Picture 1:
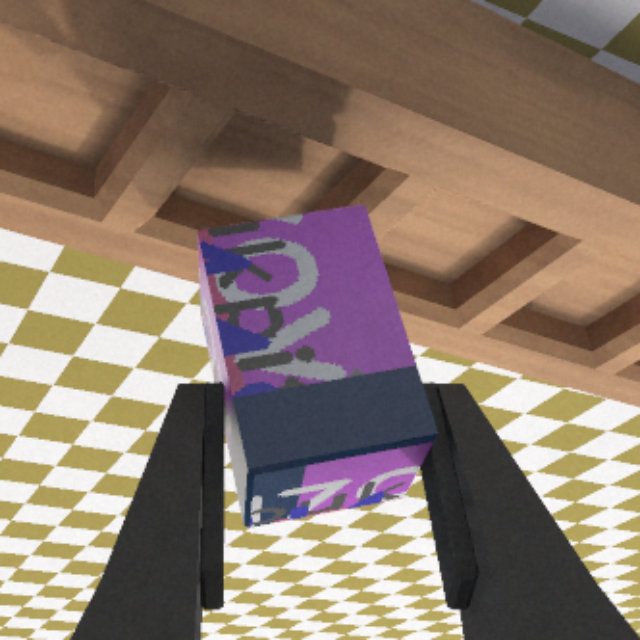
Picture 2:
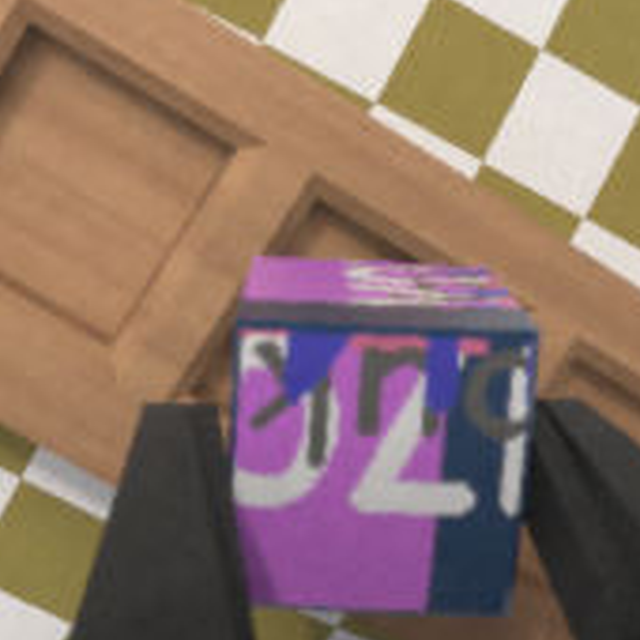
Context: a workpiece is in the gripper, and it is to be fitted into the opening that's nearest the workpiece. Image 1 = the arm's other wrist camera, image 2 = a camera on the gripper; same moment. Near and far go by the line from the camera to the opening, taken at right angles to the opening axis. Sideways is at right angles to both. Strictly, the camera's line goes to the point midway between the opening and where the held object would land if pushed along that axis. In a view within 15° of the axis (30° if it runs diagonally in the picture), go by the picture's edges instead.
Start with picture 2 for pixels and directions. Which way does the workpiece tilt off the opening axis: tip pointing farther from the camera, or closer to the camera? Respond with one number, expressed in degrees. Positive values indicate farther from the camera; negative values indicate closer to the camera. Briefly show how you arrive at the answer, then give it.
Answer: Tip at [363, 374]
20 mm back along its center line: [373, 442]
If it were straight, that would be at [415, 463]
The difference has a component of 38.2 px closer to the camera
At about 13.66 px/mm, that's 38.2 / 13.66 = 2.8 mm
Its rear end leans asin(2.8 / 20) = 8° that way, so its tip points farther from the camera
Answer: 8
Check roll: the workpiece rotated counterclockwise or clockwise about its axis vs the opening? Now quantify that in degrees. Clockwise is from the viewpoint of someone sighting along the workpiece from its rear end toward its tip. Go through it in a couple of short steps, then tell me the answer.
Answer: Across its tip, its midline runs from [255, 369] to [470, 378]
Matched to the opening, that would run from [272, 317] to [451, 429]
So it's rolled about 30° counterclockwise
Answer: counterclockwise, 30°
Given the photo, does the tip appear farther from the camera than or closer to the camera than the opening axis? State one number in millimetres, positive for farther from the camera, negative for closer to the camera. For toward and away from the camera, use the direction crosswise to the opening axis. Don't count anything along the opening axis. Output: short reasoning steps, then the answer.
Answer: Picture 2: tip at [363, 374], opening at [353, 361]
Picture 1: tip at [276, 259], opening at [268, 204]
Let g be the gap along the axis, d the offset away from picture 2's camera, and s the offset to the right in picture 2
s ≈ 0.2 mm
In picture 2 it looks 1.3 mm out along the axis: 0.34 g + 0.94 d = 1.3
In picture 1 it looks 6.4 mm out along the axis: 0.78 g - 0.55 d + 0.29 s = 6.4
Solving: g = 7.3 mm, d = -1.2 mm
Answer: -1.2
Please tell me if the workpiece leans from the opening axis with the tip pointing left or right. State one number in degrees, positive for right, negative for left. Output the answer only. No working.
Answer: 5
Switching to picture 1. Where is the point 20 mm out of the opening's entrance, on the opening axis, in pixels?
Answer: [280, 349]
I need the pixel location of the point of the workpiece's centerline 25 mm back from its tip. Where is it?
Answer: [328, 462]
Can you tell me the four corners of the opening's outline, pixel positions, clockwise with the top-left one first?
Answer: [237, 123], [389, 179], [293, 270], [153, 228]
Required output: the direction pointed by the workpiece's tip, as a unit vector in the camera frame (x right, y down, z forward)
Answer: [-0.19, -0.85, 0.49]
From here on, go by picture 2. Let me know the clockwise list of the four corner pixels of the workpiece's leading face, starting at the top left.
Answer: [261, 262], [477, 271], [460, 481], [249, 471]
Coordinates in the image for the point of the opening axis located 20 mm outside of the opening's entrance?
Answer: [399, 442]
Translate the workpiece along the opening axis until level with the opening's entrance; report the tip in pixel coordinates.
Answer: [348, 349]
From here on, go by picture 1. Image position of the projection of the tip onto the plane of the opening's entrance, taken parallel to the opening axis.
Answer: [272, 210]
